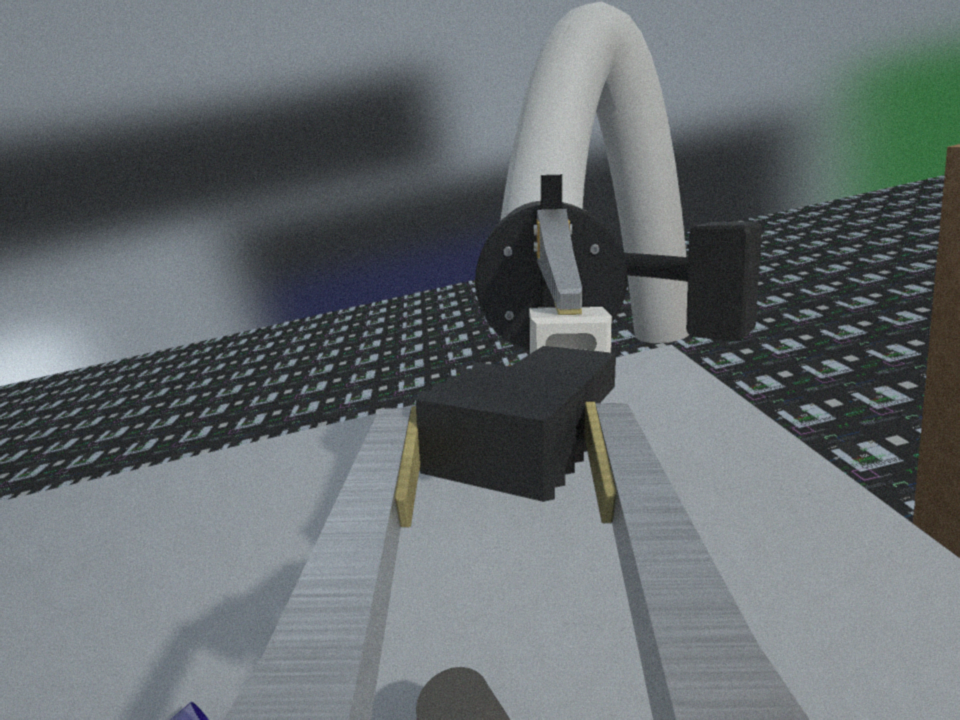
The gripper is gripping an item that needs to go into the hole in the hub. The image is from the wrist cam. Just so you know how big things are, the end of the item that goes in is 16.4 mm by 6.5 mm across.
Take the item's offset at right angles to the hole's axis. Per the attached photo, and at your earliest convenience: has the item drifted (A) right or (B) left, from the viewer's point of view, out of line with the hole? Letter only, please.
A
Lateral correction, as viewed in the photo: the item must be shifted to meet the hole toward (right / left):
Left
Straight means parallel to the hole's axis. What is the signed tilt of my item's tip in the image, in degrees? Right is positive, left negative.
24°
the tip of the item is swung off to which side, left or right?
right
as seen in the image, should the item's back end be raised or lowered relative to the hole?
it should be raised.
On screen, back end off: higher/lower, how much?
Lower, 3°
